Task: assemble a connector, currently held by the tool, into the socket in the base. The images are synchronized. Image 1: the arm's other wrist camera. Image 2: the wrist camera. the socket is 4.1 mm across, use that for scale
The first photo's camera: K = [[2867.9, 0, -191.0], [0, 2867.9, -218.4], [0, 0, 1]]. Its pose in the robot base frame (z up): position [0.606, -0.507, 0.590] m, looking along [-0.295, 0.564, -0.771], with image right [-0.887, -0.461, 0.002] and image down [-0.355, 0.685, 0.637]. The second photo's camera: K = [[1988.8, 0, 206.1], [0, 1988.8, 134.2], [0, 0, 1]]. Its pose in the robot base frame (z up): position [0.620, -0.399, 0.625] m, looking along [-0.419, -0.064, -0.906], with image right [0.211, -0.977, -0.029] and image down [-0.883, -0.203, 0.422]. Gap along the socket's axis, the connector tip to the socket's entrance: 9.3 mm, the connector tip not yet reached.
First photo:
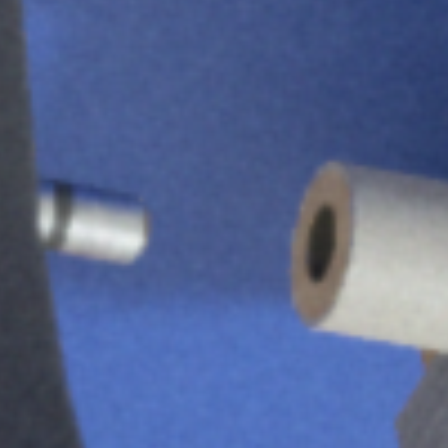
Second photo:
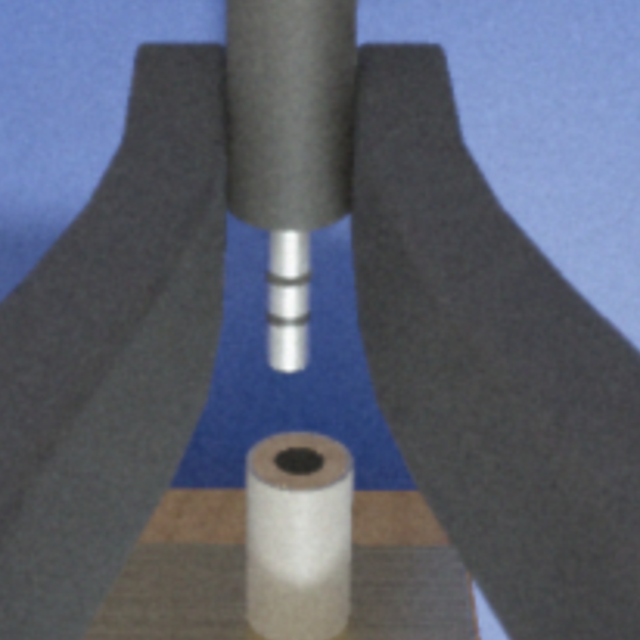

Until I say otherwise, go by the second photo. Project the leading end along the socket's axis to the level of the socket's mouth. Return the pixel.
(286, 463)
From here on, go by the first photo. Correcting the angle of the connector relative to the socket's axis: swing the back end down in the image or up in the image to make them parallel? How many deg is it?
0°
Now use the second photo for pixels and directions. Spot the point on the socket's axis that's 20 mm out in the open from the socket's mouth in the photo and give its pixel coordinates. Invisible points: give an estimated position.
(302, 239)
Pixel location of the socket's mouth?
(299, 461)
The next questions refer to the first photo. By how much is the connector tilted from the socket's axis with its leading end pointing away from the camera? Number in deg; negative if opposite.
0
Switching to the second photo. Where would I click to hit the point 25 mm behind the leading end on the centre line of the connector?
(290, 67)
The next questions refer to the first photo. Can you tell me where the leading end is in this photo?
(142, 231)
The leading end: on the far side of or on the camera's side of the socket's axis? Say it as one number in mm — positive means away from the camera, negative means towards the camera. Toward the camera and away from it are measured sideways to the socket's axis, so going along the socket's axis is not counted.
1
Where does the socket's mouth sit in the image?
(321, 243)
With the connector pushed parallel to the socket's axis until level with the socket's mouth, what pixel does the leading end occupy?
(315, 262)
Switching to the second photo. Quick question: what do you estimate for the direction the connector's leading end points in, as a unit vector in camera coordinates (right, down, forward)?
[0.01, 0.91, 0.42]
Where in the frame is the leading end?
(287, 363)
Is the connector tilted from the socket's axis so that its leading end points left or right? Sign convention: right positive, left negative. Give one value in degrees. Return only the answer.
0
